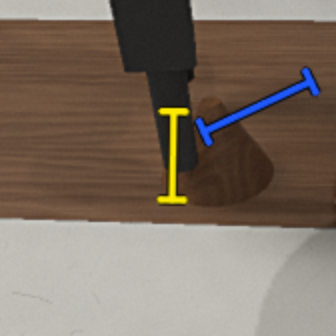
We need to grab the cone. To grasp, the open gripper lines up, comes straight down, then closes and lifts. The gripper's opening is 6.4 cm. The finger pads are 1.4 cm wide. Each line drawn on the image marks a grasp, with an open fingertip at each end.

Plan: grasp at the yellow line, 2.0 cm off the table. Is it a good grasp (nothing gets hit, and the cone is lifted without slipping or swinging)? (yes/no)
no
